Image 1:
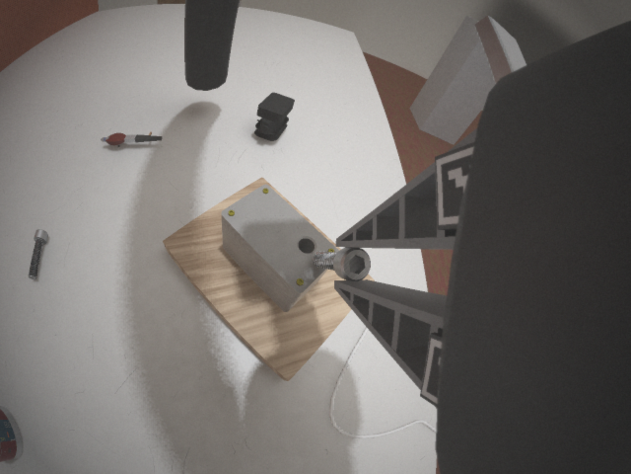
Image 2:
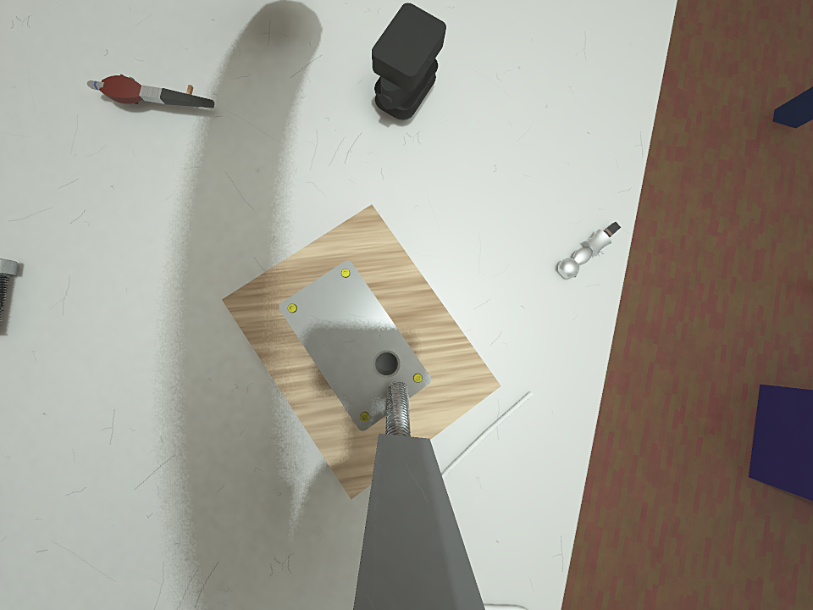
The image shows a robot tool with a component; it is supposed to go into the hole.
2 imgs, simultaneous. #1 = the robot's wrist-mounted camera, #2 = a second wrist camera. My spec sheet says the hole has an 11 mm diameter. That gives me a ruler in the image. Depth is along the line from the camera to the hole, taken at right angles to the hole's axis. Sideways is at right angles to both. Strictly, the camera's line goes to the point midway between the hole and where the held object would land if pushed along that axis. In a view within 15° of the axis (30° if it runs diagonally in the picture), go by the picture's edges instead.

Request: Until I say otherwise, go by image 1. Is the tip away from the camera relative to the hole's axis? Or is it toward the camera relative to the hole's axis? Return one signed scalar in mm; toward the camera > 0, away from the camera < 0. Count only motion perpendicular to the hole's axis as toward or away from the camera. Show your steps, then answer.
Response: Tip at (320, 259), hole at (306, 244)
Gap along the axis ≈ 2.2 mm
Pushed straight in, it lands at (319, 260)
Its miss has a component of 7.0 px toward the camera
Scale that way ≈ 1.36 px/mm
Offset = 7.0 / 1.36 = 5.1 mm
So: 5.1

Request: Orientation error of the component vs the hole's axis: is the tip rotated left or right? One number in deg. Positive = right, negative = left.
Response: -17

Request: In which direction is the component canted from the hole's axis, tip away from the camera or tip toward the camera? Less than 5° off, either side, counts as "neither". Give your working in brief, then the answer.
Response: Tip at (320, 259)
30 mm back along its center line: (340, 262)
If it were straight, that would be at (337, 234)
The difference has a component of 18.0 px toward the camera
At about 1.59 px/mm, that's 18.0 / 1.59 = 11.3 mm
Its tail end leans asin(11.3 / 30) = 22° that way, so its tip points away from the camera
So: away

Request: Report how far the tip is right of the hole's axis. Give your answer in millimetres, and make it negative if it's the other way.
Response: 11.8

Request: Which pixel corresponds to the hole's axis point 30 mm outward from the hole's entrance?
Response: (321, 218)

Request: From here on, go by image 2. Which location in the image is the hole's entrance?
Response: (386, 364)

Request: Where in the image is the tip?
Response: (398, 389)

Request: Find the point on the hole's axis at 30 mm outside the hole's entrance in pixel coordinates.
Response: (386, 368)

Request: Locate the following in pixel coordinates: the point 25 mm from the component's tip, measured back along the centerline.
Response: (397, 428)

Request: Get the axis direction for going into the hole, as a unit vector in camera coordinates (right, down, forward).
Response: [-0.05, 0.13, 0.99]

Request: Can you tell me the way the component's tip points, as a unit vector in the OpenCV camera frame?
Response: [-0.01, -0.35, 0.94]

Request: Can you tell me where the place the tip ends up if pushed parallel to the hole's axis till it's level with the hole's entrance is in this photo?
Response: (397, 388)
